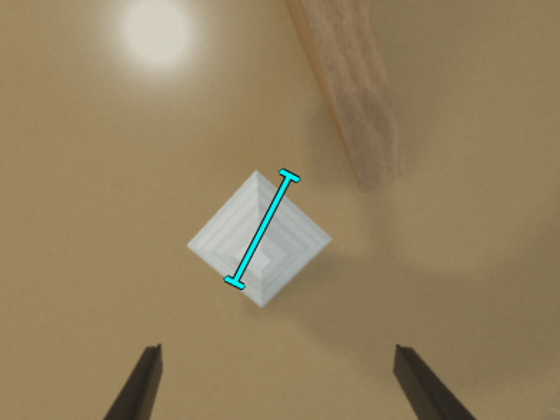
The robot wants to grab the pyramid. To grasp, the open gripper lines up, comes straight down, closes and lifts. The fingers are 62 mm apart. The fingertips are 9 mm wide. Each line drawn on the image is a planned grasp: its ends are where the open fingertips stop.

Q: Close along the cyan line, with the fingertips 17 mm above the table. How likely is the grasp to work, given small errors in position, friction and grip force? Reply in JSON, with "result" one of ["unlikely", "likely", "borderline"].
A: {"result": "unlikely"}
